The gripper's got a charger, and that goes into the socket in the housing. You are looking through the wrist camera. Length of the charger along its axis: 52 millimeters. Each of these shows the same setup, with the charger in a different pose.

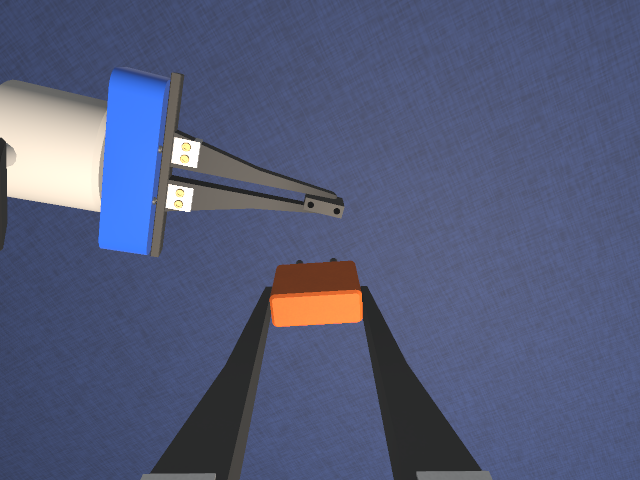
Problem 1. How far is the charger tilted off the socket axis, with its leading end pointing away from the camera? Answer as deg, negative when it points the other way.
0
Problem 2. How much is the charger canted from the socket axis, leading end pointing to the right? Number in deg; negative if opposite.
0
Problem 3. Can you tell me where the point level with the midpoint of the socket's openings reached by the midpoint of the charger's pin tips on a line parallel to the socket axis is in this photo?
(316, 225)
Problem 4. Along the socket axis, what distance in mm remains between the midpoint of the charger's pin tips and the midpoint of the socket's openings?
Unclear at this size: probably 55 to 85 mm. A closer look would help.

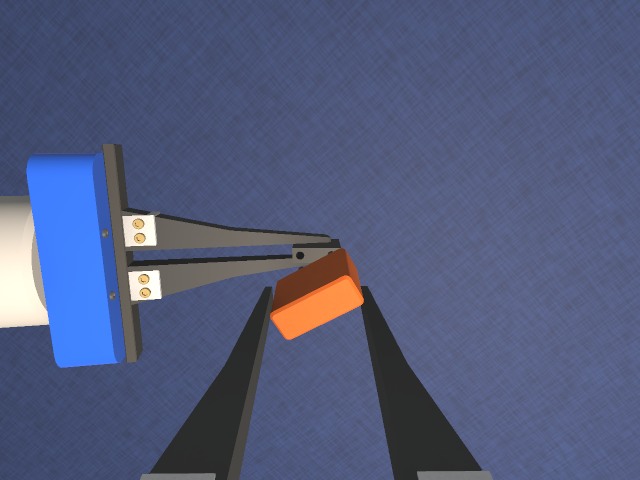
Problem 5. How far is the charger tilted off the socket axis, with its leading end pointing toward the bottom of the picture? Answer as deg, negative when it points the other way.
-9
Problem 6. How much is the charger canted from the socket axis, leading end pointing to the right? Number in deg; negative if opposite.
0
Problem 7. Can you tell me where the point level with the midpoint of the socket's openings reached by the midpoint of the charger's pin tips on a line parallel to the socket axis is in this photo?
(316, 259)
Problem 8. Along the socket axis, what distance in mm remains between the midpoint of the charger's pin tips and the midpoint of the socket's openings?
Unclear from nearly end-on: probably 0 to 21 mm. A side view would help.

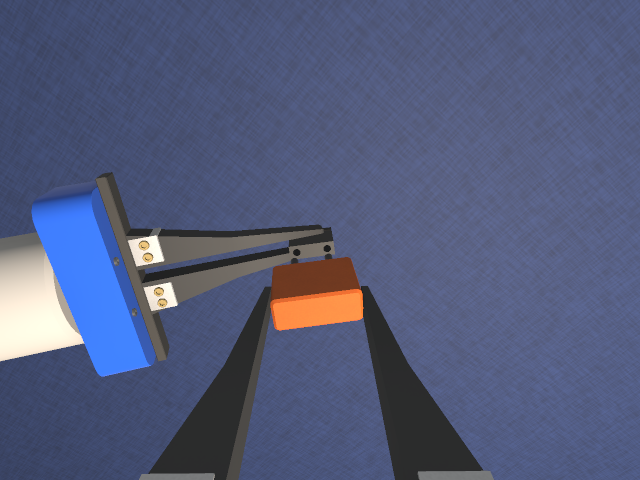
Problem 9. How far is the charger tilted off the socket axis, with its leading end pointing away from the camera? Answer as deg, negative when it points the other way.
-2
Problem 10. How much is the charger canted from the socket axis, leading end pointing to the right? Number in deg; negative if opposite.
-2
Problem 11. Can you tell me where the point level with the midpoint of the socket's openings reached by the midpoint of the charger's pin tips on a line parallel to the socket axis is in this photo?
(310, 242)
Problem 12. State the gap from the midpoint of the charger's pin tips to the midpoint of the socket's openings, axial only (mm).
24 mm

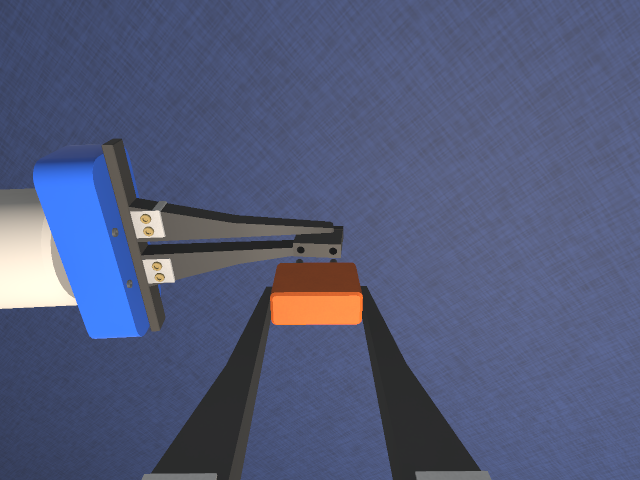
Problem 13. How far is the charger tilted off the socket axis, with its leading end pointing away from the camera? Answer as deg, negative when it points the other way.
+8
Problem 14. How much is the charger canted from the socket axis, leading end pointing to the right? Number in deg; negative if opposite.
-5
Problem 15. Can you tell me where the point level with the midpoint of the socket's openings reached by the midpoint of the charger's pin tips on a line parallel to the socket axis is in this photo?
(318, 252)
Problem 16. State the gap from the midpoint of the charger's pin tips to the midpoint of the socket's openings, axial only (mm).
11 mm

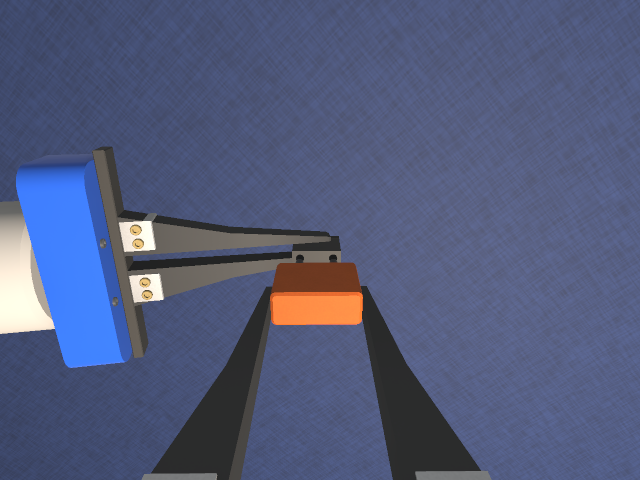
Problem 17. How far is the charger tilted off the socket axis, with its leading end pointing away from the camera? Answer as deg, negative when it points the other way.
0
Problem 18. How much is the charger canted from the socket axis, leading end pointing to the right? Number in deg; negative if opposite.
0
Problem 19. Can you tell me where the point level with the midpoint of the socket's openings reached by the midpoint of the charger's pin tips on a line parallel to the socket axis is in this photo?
(316, 258)
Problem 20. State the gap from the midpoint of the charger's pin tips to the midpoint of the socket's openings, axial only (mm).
5 mm

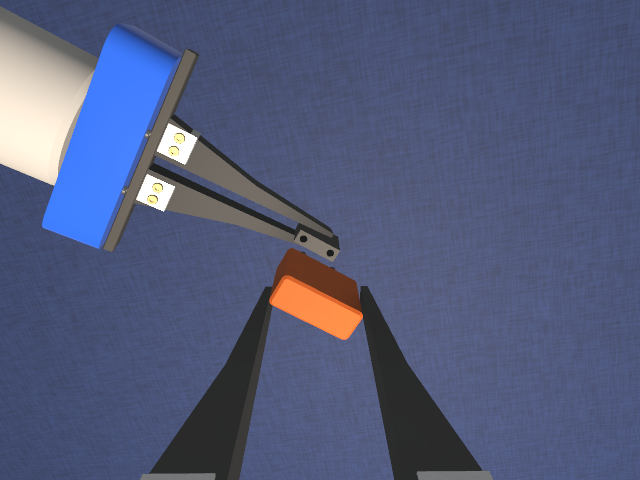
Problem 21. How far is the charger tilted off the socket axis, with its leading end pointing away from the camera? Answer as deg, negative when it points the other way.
0
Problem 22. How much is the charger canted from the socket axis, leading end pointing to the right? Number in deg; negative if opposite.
0
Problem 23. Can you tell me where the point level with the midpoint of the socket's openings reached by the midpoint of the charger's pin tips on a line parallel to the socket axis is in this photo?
(317, 246)
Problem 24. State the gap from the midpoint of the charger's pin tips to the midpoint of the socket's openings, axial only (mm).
24 mm

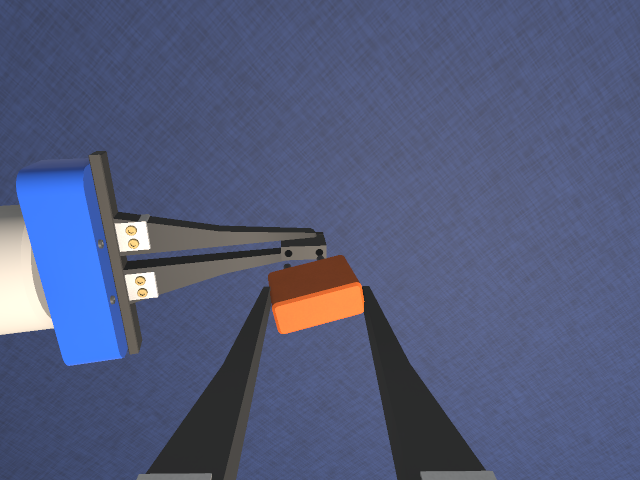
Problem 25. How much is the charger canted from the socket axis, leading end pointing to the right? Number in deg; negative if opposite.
-6
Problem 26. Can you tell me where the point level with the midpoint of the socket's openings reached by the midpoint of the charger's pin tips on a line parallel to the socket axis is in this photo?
(302, 247)
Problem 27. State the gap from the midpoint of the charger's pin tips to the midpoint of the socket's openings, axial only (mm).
22 mm

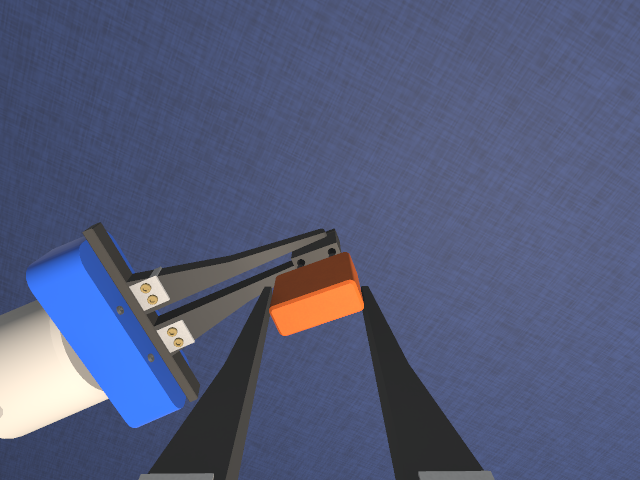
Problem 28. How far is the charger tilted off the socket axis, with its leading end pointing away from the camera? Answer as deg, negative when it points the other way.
0
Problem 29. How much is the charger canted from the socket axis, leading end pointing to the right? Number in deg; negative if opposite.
0
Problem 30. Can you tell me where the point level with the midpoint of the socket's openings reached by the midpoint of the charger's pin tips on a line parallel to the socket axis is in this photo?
(316, 257)
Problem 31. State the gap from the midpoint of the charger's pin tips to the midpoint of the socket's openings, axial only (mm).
6 mm
